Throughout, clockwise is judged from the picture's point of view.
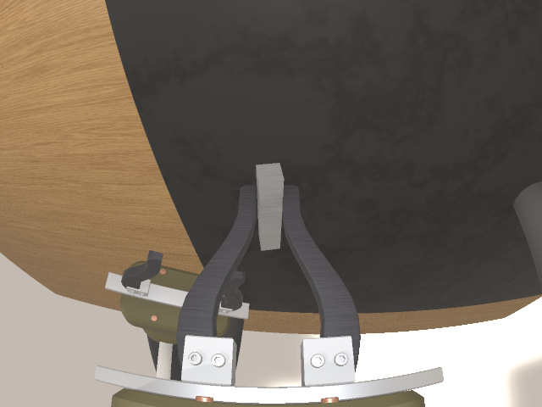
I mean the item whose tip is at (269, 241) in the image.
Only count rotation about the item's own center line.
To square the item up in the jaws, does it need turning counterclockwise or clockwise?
Clockwise
